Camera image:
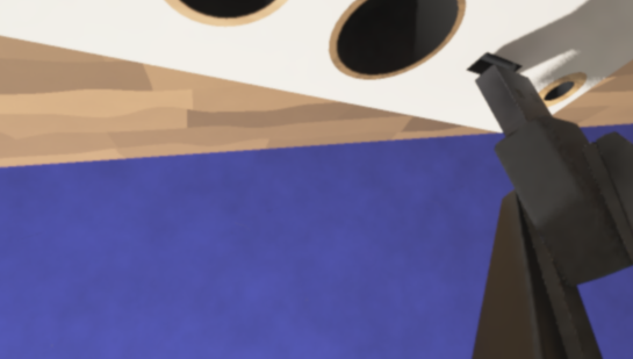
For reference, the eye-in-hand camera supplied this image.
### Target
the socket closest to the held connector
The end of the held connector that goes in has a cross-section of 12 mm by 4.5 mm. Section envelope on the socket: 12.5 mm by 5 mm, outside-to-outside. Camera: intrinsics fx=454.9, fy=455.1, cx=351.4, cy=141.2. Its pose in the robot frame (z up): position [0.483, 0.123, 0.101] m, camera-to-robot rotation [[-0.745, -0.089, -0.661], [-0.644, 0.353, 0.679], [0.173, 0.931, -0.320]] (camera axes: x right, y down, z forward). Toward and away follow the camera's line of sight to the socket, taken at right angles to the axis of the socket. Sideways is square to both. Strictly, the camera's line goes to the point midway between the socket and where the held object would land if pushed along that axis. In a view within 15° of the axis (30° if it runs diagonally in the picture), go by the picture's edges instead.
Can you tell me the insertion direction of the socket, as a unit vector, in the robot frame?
[0.00, 0.22, -0.98]
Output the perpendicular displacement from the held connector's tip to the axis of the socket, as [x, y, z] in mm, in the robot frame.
[0.1, 0.0, 0.0]
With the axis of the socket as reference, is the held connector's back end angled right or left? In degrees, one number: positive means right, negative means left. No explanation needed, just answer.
0
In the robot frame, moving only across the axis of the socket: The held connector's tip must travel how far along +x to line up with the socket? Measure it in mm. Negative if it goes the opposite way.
0.1
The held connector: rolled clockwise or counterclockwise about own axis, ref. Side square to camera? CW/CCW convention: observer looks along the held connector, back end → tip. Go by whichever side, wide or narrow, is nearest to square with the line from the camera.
Counterclockwise
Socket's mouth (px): (495, 68)
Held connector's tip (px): (501, 78)
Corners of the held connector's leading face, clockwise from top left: (472, 80), (493, 63), (528, 76), (508, 91)
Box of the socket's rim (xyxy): [464, 51, 523, 82]
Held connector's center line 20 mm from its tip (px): (559, 176)
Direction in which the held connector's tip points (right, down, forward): [-0.31, -0.84, 0.45]
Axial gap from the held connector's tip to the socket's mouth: 2.3 mm
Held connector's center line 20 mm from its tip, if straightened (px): (560, 176)
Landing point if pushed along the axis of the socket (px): (495, 68)
